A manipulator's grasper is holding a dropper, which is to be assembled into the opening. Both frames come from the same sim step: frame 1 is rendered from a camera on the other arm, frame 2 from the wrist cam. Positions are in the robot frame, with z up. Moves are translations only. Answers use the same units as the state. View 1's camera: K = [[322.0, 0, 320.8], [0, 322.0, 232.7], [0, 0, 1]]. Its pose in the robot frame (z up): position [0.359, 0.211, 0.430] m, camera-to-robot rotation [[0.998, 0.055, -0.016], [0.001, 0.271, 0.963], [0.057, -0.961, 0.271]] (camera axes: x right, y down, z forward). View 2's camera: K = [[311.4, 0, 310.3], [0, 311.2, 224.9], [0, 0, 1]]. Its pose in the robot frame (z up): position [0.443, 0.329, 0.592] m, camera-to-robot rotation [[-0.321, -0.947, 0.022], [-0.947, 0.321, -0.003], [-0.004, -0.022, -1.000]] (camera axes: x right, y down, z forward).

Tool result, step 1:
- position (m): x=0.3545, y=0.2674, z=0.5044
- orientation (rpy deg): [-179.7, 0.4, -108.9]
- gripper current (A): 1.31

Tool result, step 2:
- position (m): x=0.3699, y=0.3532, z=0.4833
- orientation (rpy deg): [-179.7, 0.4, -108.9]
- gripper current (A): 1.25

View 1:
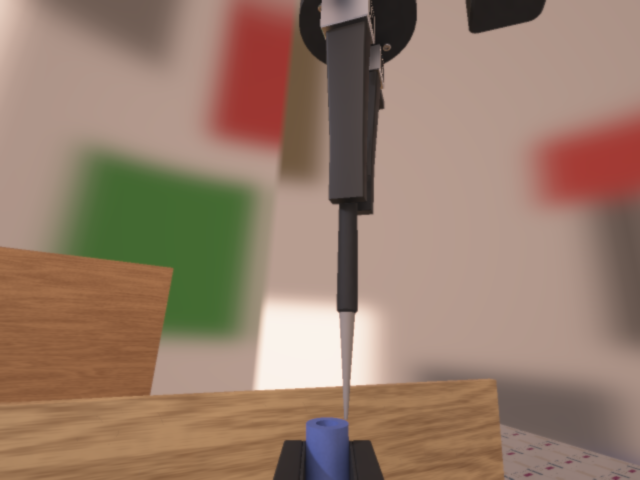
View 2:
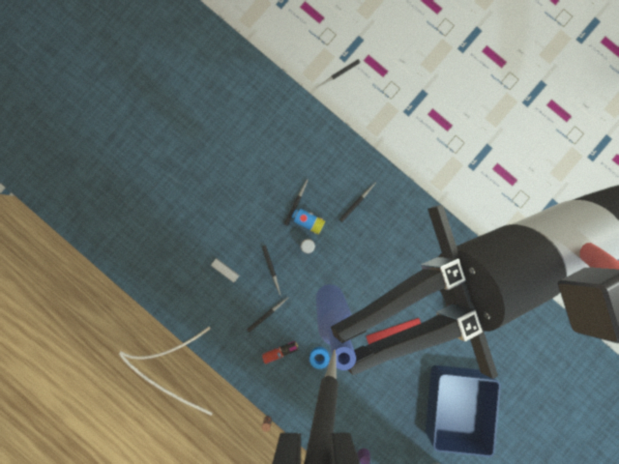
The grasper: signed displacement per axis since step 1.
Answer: x=0.0154, y=0.0858, z=-0.0211

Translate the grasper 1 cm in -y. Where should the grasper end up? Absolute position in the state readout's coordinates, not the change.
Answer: x=0.3699, y=0.3432, z=0.4833
